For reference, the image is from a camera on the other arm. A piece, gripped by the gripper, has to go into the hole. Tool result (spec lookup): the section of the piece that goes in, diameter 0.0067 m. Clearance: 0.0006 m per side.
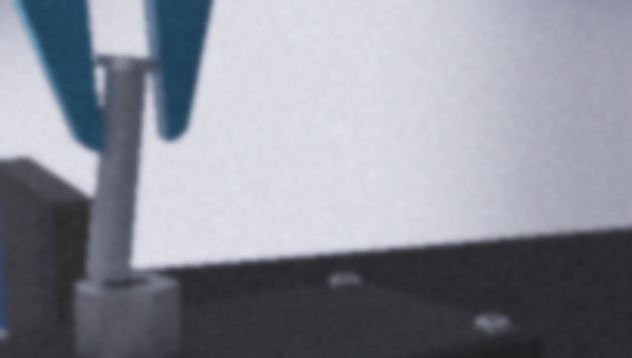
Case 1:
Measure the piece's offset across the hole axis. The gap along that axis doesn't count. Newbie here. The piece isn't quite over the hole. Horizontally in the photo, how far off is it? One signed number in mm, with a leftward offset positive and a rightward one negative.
+2.5 mm
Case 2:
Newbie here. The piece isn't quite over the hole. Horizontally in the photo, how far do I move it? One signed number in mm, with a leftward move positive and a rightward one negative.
-2.5 mm
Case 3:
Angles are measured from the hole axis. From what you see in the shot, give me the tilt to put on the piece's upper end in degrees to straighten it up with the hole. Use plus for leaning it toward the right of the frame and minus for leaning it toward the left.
-7°
